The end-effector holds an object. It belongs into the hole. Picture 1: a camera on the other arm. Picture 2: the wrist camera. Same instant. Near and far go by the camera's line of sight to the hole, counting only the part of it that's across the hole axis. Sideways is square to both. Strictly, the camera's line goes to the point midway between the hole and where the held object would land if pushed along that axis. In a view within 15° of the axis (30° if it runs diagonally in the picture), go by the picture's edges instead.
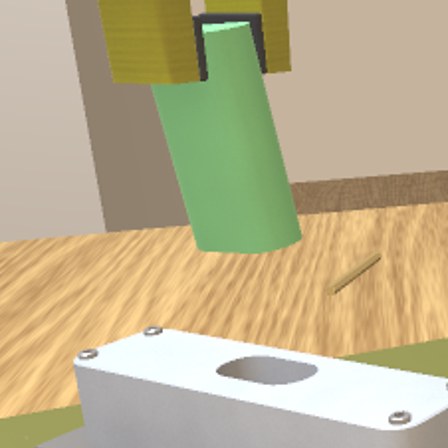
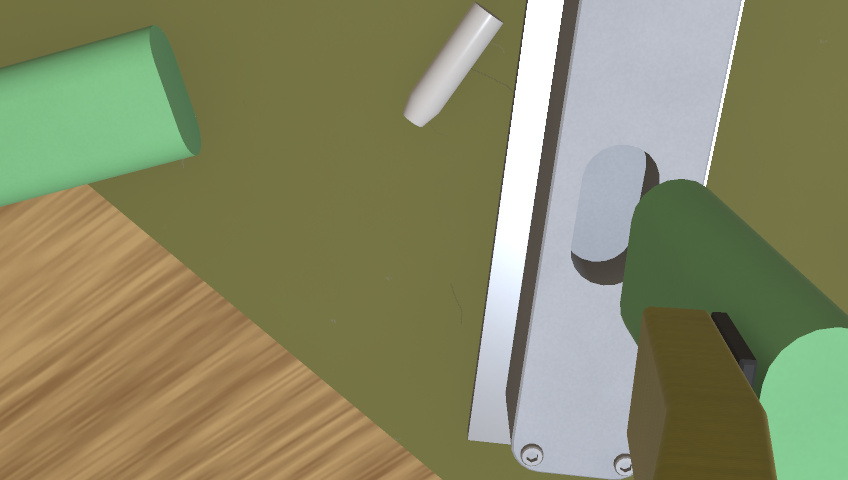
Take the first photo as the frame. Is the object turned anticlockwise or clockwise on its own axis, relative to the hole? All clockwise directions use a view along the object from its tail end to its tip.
Anticlockwise
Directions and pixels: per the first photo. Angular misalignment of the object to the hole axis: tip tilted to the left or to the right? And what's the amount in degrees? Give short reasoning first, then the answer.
Tip at (249, 241)
30 mm back along its center line: (222, 140)
If it were straight, that would be at (235, 138)
The difference has a component of 12.5 px to the left
At about 3.85 px/mm, that's 12.5 / 3.85 = 3.2 mm
Its tail end leans asin(3.2 / 30) = 6° that way, so its tip points to the right
Answer: 6° right
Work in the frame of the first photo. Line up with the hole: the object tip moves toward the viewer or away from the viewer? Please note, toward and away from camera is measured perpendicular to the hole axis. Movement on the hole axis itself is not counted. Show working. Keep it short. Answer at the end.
The first photo: tip at (249, 241), hole at (267, 369)
The second photo: tip at (669, 262), hole at (614, 216)
Let g be the gap along the axis, d the offset away from the first photo's camera, and s the offset to the right in the first photo
s ≈ 0.2 mm
In the first photo it looks 37.0 mm out along the axis: 0.94 g + 0.33 d = 37.0
In the second photo it looks 5.1 mm across the axis (right is positive): -0.97 d - 0.25 s = 5.1
Solving: g = 41.2 mm, d = -5.3 mm
Answer: Away
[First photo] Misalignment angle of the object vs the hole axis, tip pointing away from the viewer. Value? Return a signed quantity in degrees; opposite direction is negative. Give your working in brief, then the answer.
If it were straight, the object would be seen about 77° from end-on
It's seen about 75° from end-on
Its tail end leans 77 - 75 = 2° toward the viewer, so its tip points away from the viewer
Answer: 2
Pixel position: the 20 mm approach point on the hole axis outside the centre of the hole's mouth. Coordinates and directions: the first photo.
(258, 306)
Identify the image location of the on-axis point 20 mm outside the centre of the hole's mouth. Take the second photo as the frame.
(629, 245)
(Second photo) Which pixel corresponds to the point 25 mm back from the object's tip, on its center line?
(716, 320)
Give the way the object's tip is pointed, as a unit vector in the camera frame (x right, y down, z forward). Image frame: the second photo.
[-0.08, -0.37, 0.93]
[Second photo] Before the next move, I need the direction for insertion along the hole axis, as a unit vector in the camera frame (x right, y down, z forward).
[0.02, -0.33, 0.95]
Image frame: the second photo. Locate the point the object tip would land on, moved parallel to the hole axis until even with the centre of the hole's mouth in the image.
(631, 201)
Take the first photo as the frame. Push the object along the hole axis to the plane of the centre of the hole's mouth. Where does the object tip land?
(268, 375)
